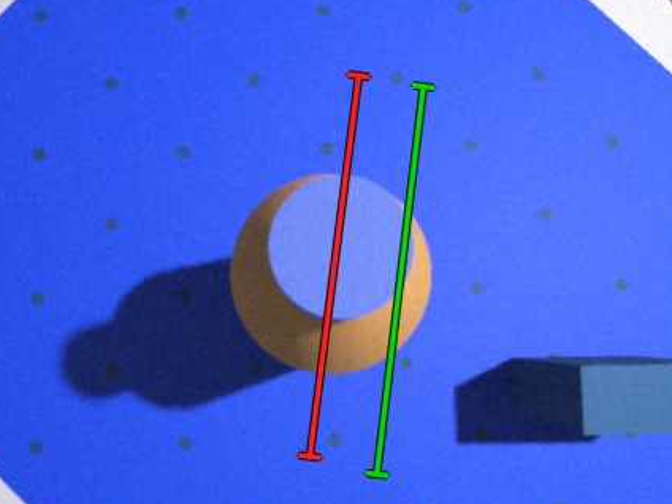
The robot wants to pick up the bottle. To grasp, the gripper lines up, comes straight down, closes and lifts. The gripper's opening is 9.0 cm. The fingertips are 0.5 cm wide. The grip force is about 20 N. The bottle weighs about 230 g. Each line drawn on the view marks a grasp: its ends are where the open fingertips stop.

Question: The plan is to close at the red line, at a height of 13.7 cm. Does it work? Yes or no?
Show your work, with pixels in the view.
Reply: Open fingertips: (309, 456) and (358, 75)
Way in: clear.
The fingers overlap it by 2.3 cm from their tips.
Width at the pads: 2.7 cm
Once gripped, the pads press on it head-on.
Weight: about 230 g
Center of mass: (325, 286), 0.1 cm horizontally from the middle of where it's gripped
The pads can hold that.
Answer: Yes
